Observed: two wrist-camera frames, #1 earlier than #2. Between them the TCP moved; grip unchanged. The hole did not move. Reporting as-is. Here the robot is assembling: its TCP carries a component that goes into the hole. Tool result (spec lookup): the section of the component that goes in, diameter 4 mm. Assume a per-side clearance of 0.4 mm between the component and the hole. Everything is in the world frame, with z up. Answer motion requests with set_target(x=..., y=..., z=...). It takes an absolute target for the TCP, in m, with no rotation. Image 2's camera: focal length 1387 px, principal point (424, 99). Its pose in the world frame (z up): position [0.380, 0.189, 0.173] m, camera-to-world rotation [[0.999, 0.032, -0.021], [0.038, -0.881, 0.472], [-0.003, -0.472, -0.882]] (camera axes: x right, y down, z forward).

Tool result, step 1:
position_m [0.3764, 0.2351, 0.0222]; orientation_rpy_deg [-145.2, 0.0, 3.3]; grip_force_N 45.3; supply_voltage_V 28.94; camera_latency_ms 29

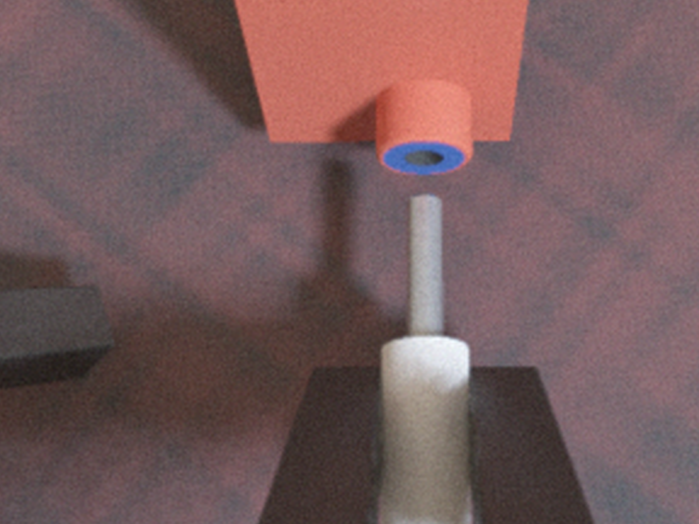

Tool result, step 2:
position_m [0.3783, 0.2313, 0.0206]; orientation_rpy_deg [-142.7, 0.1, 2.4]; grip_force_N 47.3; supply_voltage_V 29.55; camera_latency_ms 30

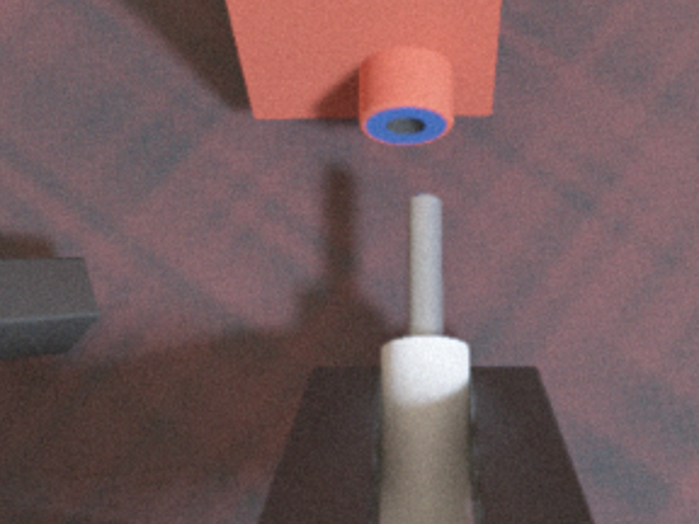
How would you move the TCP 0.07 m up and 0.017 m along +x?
set_target(x=0.3953, y=0.2313, z=0.0906)

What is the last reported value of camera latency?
30 ms

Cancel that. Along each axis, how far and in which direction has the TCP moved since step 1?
[0.0019, -0.0038, -0.0016]
